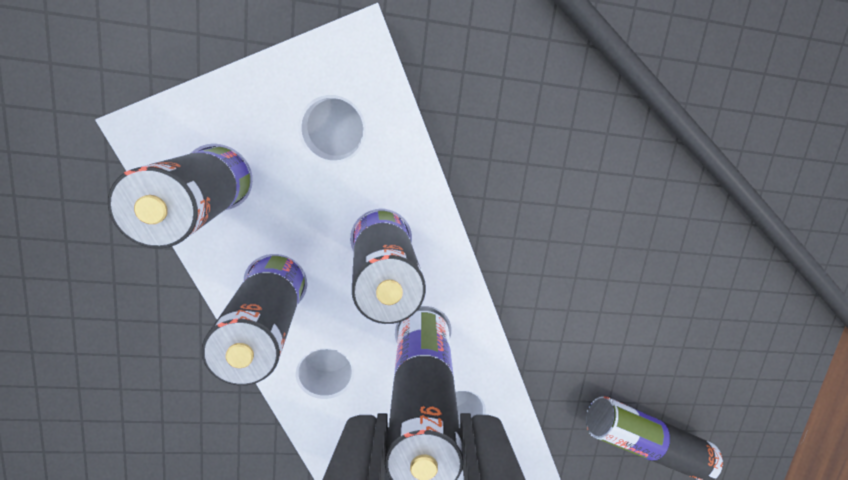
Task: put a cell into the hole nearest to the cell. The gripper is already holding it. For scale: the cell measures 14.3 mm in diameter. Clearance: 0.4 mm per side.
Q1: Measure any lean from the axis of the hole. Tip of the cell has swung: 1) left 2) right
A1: 2

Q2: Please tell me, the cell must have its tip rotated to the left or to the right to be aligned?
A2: To the left.
